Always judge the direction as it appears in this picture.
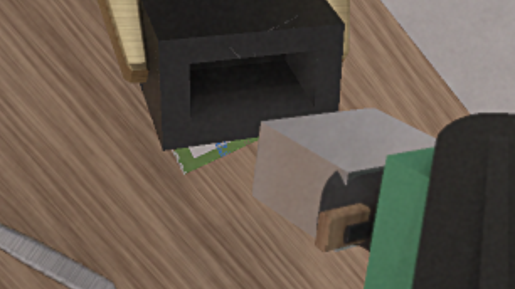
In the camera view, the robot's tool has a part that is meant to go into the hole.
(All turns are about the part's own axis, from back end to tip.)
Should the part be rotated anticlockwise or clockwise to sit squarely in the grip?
Anticlockwise
